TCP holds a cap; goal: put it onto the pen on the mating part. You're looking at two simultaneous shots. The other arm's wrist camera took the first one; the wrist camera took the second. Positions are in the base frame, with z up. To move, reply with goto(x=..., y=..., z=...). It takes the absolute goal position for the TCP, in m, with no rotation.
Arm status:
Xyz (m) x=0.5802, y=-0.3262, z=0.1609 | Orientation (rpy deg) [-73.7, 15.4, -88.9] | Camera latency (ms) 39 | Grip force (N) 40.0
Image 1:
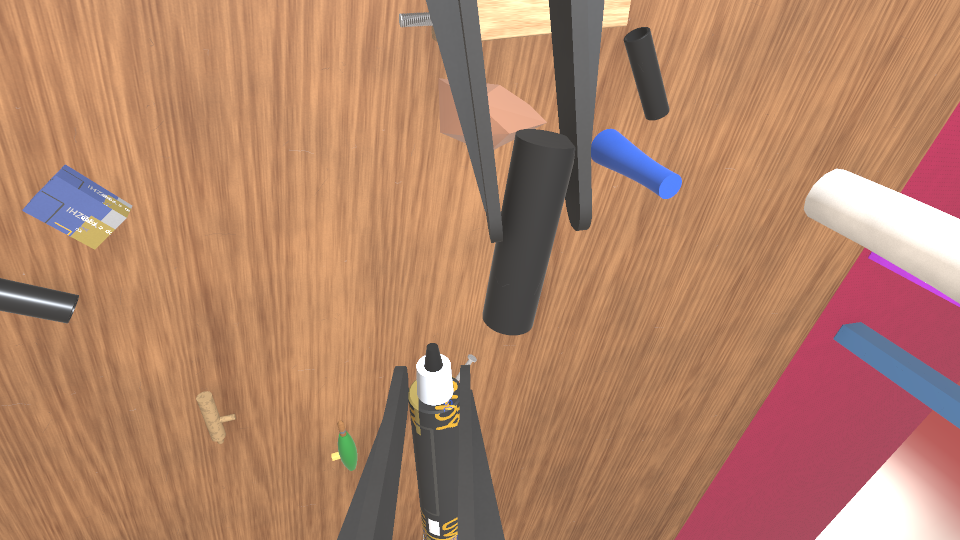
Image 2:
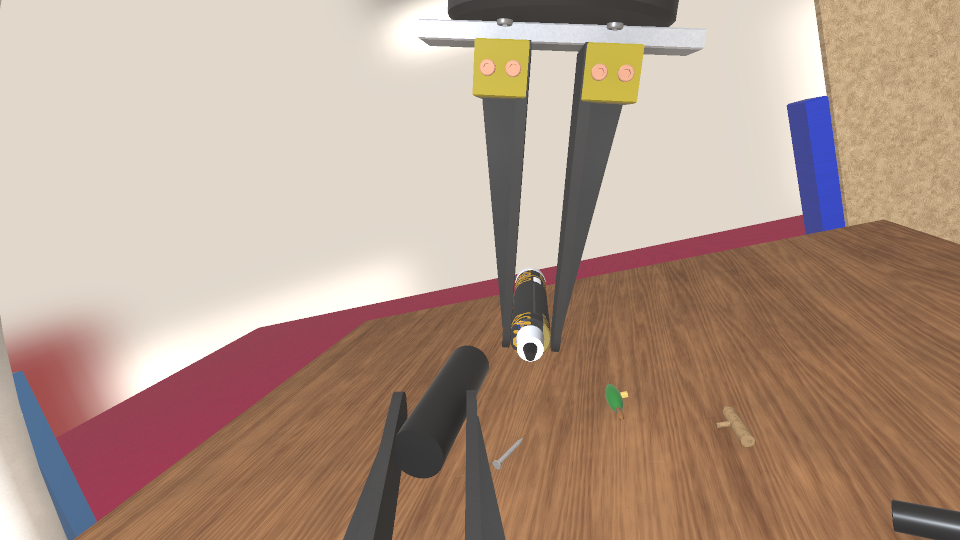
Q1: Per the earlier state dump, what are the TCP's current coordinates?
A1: x=0.5802, y=-0.3262, z=0.1609
